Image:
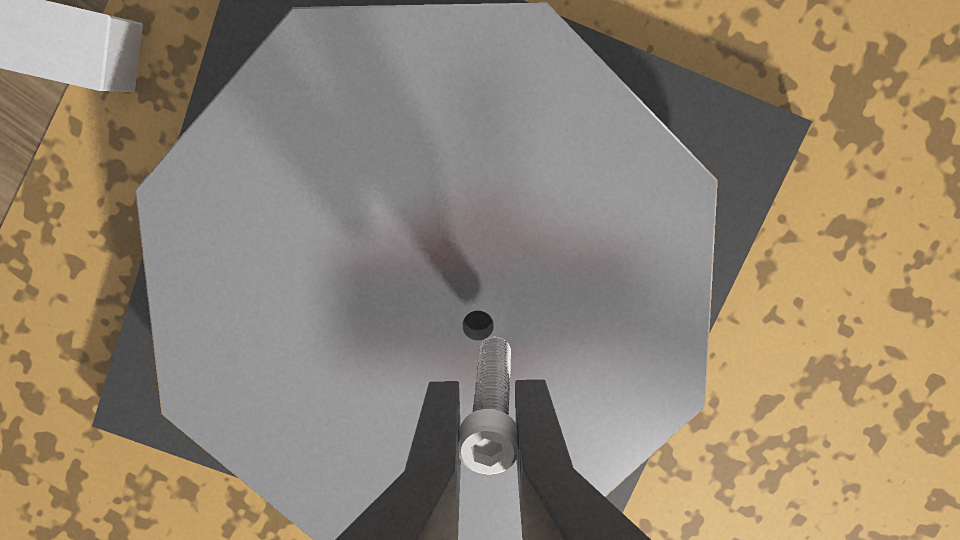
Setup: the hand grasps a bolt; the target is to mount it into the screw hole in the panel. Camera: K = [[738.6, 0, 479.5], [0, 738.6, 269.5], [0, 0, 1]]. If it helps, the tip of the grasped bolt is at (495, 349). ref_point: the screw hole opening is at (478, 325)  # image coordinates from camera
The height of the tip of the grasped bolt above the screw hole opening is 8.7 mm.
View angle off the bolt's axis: 31.2°

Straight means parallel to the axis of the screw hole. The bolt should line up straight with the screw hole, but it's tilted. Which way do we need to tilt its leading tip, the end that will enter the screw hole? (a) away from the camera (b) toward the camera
a

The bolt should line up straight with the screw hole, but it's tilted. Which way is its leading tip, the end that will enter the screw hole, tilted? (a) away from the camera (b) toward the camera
b

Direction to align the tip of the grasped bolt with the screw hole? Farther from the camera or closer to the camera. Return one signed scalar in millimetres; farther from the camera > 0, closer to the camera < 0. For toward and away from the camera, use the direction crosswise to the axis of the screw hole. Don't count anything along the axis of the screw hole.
-2.1

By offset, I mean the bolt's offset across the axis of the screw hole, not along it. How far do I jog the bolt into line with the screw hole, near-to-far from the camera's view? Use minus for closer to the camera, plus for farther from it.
-2.1 mm
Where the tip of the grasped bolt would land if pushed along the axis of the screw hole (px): (494, 335)
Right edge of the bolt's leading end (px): (510, 349)
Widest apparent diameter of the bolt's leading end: 31 px
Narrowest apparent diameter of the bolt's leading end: 26 px
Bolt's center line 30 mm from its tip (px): (487, 452)

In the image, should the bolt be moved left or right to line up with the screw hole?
Left

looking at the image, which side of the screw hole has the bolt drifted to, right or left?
right
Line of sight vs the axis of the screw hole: 16.9°
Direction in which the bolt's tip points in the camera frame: [0.06, -0.42, 0.90]

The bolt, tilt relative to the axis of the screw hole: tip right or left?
Right

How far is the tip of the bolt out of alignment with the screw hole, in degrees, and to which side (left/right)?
3.3 degrees, right
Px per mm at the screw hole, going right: 5.0
